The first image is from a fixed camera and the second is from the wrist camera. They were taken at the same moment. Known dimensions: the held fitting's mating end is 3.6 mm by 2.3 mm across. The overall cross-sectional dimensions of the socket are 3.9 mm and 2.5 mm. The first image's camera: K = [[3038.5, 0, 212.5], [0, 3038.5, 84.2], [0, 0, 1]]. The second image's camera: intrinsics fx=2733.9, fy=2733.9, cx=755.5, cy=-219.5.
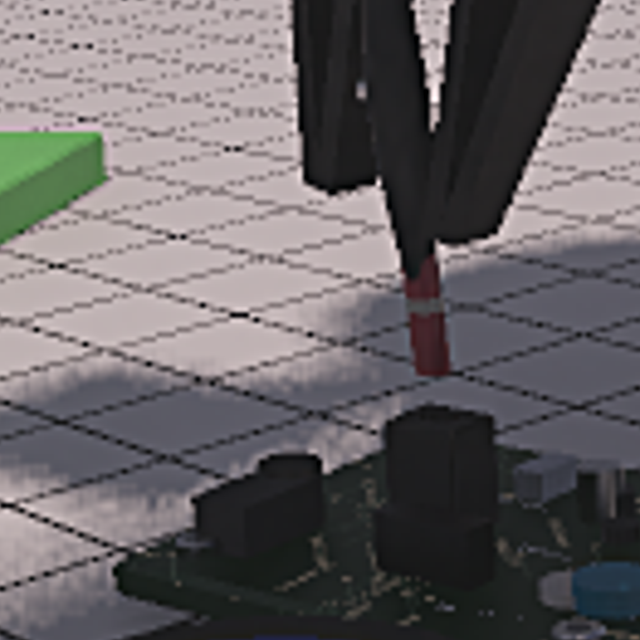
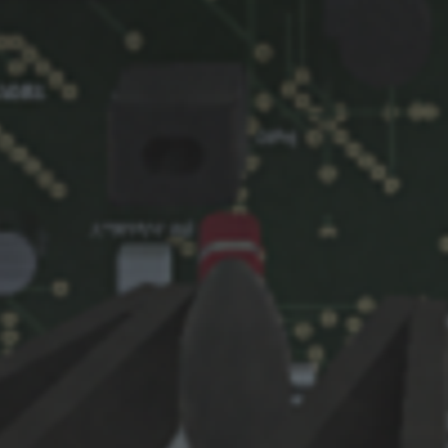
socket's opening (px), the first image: [438, 417]
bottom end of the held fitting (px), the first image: [433, 372]
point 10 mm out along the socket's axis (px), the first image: [431, 307]
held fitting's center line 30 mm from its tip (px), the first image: [391, 45]
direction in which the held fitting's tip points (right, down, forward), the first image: [0.13, 0.98, 0.12]
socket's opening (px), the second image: [172, 156]
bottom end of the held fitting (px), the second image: [228, 230]
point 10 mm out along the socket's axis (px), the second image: [156, 206]
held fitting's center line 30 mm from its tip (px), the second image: [237, 417]
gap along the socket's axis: 2.5 mm
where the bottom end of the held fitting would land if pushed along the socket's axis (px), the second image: [231, 217]
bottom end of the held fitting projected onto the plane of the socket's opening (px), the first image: [435, 399]
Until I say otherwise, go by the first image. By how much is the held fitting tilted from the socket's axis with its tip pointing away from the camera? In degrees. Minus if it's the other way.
-3
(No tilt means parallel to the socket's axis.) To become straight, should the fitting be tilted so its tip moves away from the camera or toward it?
It should be tilted so its tip moves away from the camera.
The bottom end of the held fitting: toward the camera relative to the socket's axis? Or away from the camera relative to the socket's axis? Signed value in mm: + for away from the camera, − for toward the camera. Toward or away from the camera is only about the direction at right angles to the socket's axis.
5.3
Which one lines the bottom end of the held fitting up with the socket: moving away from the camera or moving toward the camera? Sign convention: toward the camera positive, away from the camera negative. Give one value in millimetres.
5.3
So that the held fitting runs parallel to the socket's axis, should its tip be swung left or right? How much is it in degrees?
left, 4 deg
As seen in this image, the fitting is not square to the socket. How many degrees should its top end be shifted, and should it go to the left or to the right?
4 degrees, to the right
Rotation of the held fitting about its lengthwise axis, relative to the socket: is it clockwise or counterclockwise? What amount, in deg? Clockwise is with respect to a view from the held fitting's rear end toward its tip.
counterclockwise, 1 deg
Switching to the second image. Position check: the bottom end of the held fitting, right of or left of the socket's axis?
right
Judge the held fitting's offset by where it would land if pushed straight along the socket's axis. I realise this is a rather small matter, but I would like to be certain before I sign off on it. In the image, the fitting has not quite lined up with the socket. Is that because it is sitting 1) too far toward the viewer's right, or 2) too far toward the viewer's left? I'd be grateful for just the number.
1
